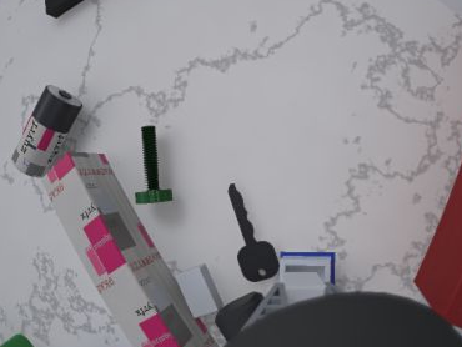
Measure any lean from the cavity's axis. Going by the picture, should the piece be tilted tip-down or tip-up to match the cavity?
tip-down
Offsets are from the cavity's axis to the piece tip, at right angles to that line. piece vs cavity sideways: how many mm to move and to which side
2.0 mm, right
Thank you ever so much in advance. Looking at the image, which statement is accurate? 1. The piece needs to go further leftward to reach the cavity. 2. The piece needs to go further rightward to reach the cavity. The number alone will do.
2
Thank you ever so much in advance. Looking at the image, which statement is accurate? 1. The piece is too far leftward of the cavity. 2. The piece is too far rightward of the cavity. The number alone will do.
1
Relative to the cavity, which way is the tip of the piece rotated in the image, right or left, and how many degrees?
Left, 12 degrees
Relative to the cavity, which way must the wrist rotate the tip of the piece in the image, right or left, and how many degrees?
Right, 12 degrees
